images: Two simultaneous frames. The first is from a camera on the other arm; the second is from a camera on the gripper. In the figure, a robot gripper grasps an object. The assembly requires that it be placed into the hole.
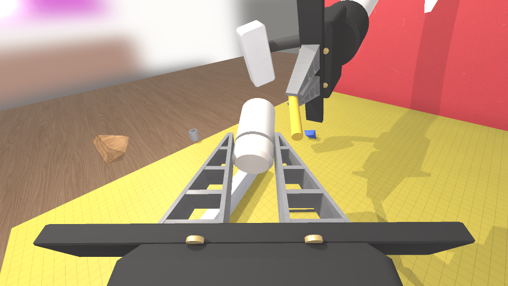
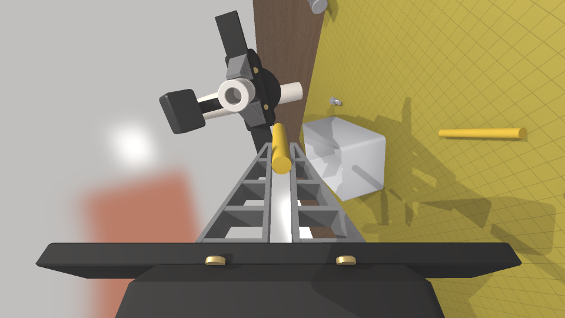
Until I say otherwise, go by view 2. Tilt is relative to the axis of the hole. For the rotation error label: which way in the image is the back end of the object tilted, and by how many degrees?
Right, 2°

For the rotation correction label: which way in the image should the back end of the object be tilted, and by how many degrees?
Left, 2°

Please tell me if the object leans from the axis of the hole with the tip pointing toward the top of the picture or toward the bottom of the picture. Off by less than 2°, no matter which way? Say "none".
none

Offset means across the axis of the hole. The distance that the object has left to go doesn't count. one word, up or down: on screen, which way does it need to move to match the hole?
up

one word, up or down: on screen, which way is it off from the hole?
down
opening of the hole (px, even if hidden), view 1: (258, 111)
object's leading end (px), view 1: (297, 136)
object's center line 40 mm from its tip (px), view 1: (293, 102)
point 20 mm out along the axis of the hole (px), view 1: (260, 91)
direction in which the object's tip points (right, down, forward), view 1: [-0.08, 0.73, -0.67]
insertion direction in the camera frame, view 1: [-0.09, 0.76, -0.65]
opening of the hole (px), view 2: (233, 96)
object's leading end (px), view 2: (278, 128)
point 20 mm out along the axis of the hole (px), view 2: (225, 101)
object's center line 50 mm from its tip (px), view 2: (281, 157)
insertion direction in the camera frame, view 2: [-0.01, -0.40, 0.92]
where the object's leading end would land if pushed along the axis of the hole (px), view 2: (278, 127)
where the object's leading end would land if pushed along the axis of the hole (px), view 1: (297, 139)
